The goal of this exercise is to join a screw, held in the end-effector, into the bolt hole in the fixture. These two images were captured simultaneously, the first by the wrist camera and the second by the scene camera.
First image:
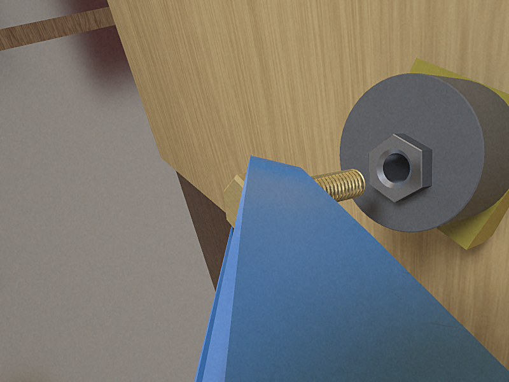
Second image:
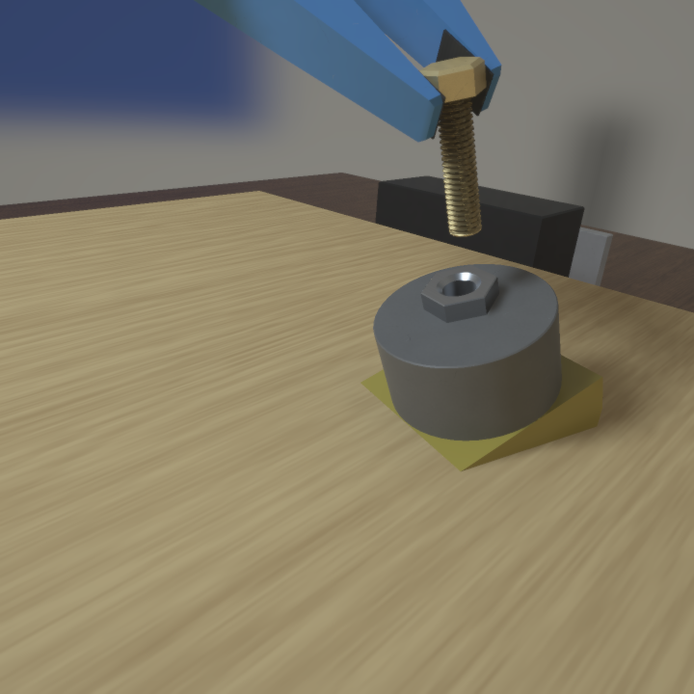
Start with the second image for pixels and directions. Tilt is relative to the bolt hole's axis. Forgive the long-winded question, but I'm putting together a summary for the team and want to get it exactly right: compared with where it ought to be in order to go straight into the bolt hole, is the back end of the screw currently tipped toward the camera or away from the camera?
Away

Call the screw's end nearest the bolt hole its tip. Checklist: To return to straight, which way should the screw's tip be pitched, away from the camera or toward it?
The tip should be pitched 1.8° away from the camera.

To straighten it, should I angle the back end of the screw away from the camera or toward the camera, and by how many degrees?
Toward the camera, 1.8 degrees

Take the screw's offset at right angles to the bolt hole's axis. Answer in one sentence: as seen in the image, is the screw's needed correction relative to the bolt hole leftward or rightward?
Its needed correction is leftward.

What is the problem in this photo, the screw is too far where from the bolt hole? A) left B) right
B

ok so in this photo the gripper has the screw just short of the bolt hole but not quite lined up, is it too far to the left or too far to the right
too far to the right

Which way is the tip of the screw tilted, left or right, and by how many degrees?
Left, 2.6 degrees

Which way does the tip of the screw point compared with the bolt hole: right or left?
Left

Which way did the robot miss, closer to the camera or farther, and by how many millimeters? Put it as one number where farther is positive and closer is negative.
+2.3 mm

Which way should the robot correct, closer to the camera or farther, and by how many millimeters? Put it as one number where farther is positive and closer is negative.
-2.3 mm

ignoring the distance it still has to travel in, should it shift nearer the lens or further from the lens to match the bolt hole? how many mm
nearer the lens, 2.3 mm
